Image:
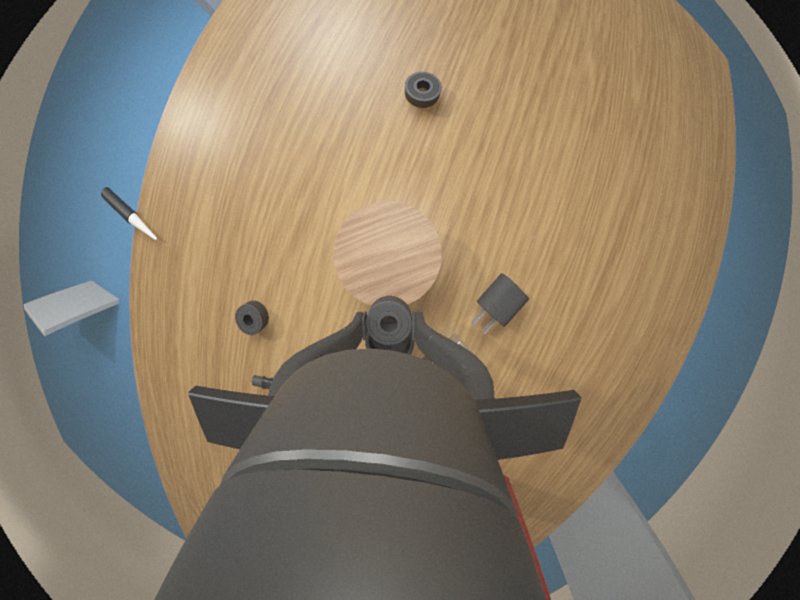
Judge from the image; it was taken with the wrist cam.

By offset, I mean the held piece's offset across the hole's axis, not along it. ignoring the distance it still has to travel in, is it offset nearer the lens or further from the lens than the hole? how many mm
nearer the lens, 20 mm
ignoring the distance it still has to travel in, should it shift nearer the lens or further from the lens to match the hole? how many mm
further from the lens, 20 mm
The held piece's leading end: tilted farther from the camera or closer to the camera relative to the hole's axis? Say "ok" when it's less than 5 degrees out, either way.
ok
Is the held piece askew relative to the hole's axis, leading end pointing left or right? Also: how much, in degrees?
0 degrees
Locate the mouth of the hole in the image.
(389, 343)
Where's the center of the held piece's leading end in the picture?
(389, 316)
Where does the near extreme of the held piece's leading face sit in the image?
(392, 295)
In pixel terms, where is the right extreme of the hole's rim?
(410, 345)
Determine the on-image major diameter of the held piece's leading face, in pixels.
43
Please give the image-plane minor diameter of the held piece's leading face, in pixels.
41
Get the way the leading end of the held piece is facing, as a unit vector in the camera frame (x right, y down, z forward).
[0.00, -0.27, 0.96]
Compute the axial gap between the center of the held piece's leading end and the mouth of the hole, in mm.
3
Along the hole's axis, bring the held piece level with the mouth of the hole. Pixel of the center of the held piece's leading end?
(389, 315)
